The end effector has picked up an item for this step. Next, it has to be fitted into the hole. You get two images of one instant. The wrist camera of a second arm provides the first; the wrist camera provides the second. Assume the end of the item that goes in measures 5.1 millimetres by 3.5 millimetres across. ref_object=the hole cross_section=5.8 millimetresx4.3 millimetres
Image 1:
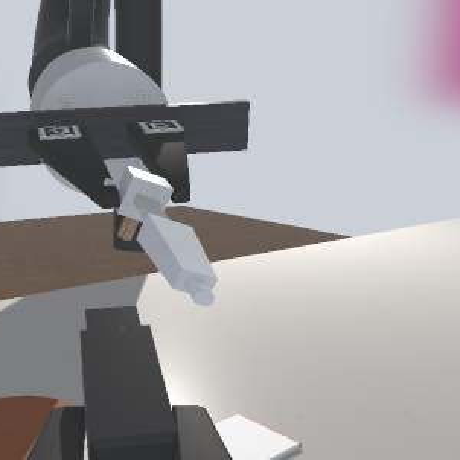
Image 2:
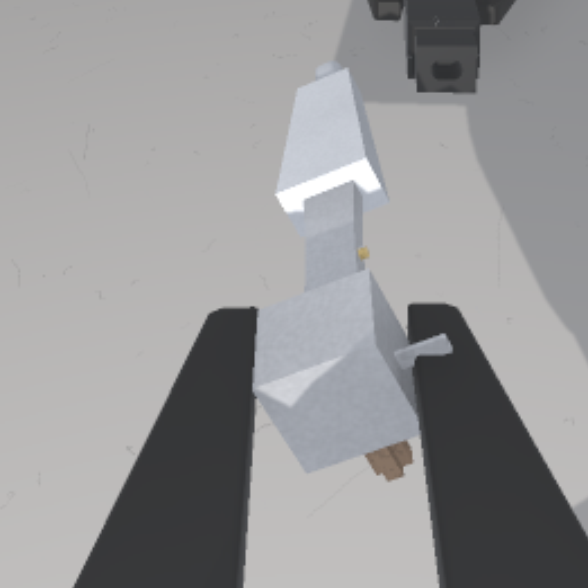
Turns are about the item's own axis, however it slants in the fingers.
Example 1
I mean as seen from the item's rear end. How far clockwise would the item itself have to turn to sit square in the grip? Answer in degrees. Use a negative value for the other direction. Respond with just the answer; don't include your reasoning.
24
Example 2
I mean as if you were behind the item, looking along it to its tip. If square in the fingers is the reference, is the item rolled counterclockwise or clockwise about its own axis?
Counterclockwise
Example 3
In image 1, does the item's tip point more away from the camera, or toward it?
Toward
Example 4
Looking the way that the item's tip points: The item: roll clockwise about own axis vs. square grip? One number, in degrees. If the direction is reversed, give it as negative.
-24
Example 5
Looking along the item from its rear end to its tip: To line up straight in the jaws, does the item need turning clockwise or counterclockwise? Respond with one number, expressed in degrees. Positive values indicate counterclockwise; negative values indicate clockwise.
-24
